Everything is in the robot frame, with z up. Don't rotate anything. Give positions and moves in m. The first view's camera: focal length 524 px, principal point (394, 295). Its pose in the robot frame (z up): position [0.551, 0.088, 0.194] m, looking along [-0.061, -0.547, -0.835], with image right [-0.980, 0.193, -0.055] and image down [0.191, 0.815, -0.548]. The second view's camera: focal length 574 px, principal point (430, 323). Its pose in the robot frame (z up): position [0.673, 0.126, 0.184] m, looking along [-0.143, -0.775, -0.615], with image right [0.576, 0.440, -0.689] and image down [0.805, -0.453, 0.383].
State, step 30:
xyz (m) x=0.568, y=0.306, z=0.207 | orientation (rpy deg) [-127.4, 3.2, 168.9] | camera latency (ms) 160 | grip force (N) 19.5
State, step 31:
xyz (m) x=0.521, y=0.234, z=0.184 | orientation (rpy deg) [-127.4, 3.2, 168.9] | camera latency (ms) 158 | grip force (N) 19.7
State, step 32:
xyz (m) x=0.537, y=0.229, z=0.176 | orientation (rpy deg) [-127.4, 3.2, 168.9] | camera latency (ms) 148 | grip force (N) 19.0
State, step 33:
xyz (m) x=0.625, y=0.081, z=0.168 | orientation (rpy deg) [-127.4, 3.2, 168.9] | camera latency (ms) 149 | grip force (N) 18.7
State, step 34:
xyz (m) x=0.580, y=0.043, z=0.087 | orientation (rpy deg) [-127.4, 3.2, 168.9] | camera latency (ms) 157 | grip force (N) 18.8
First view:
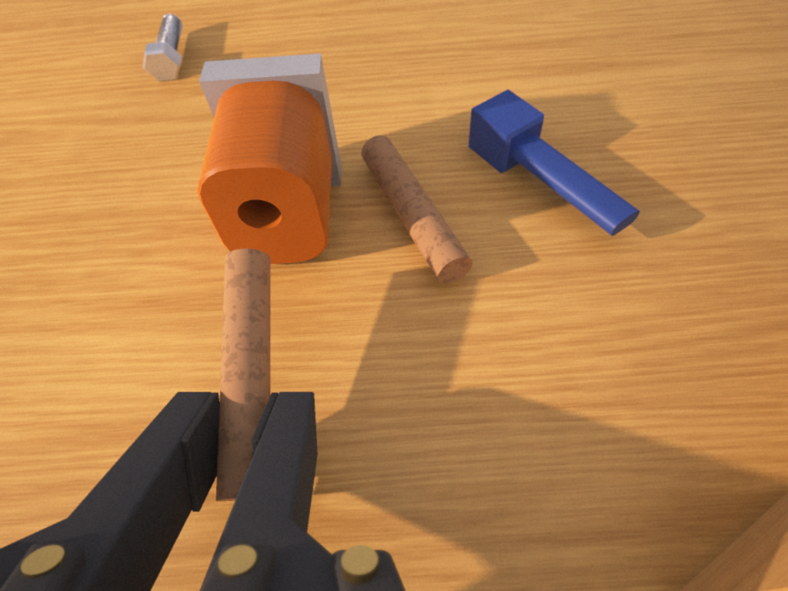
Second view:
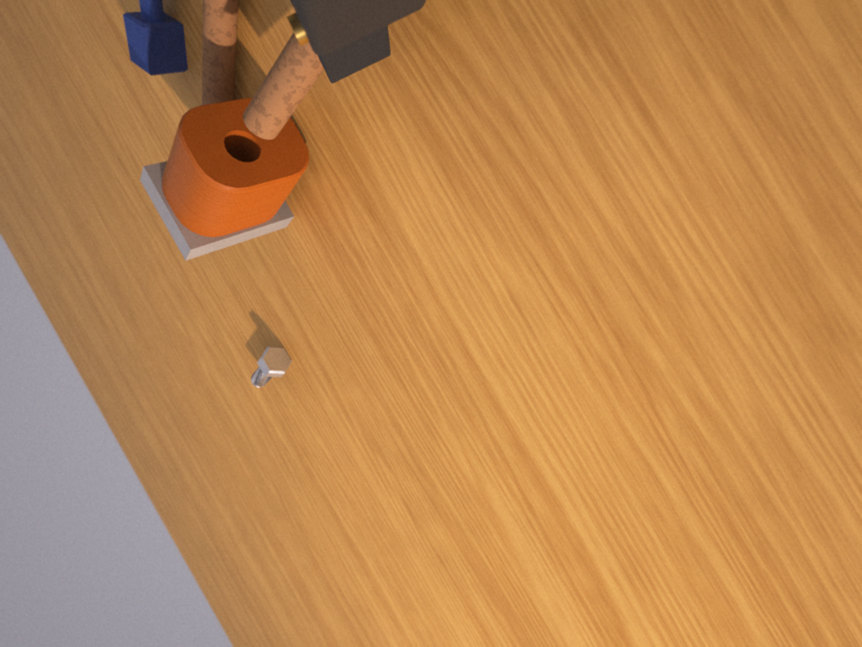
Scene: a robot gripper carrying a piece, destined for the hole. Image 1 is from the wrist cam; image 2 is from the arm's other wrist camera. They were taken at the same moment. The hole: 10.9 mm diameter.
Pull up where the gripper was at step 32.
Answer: x=0.537, y=0.229, z=0.176

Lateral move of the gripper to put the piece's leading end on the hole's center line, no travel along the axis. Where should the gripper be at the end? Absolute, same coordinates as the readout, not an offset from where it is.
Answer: x=0.578, y=0.043, z=0.088

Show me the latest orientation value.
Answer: [-127.4, 3.2, 168.9]
